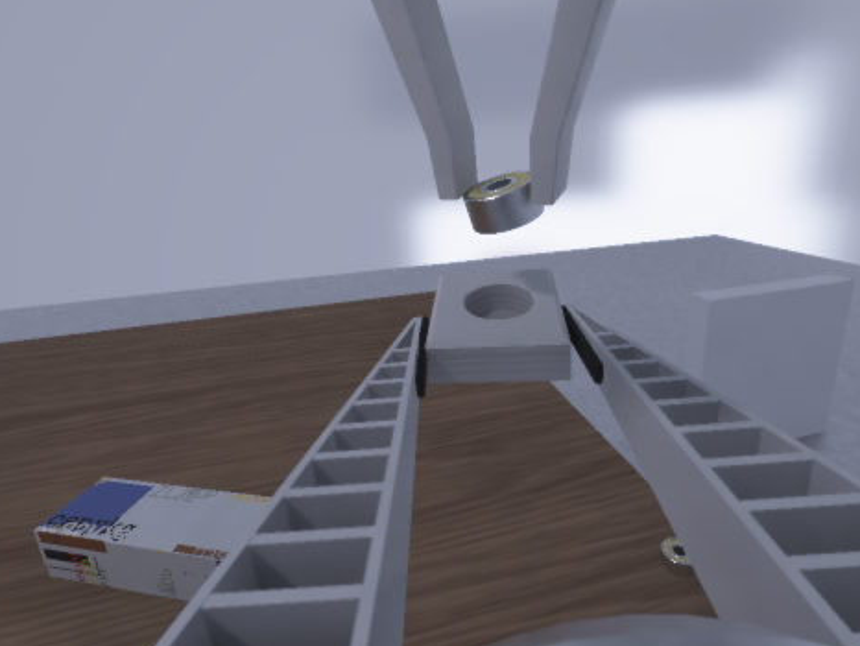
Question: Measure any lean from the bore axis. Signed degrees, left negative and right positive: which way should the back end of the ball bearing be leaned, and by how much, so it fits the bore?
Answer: +13°

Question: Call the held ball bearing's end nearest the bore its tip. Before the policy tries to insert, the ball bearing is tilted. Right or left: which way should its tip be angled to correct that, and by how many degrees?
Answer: Left, 13 degrees

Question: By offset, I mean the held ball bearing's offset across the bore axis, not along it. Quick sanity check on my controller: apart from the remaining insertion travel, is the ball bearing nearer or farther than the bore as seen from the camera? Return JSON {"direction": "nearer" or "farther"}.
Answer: {"direction": "farther"}

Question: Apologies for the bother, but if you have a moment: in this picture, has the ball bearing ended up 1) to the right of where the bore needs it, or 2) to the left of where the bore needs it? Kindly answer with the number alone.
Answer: 1
